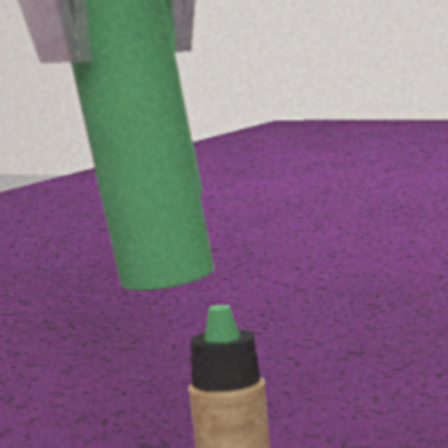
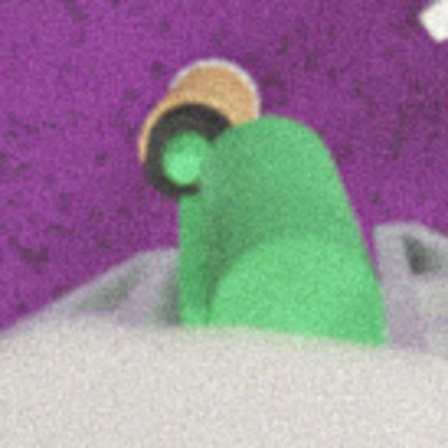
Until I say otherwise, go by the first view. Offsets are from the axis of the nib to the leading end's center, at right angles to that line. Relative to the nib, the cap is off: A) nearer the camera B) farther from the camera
A
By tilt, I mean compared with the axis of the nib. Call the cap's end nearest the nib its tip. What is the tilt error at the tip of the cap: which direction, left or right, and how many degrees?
Right, 5°
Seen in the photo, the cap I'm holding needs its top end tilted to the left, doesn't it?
No
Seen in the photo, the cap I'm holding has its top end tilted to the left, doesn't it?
Yes
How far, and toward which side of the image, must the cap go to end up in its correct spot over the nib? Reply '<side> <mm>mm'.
right 8.0mm
